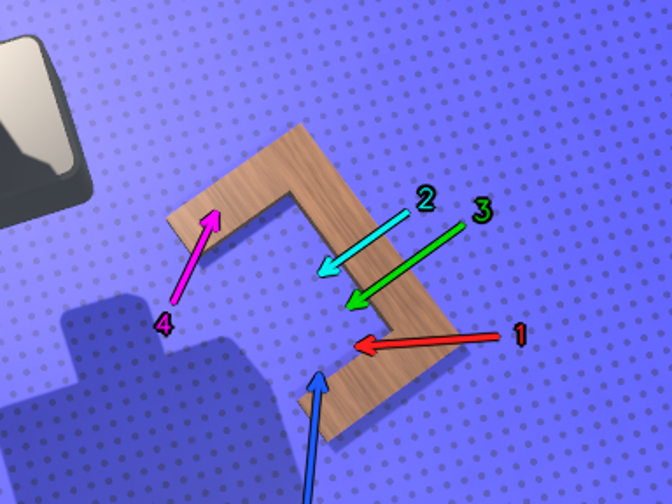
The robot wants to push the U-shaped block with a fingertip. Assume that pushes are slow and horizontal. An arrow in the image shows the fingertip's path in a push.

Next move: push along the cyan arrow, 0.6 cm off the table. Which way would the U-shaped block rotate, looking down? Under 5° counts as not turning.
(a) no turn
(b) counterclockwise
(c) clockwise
a

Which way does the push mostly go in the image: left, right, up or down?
left
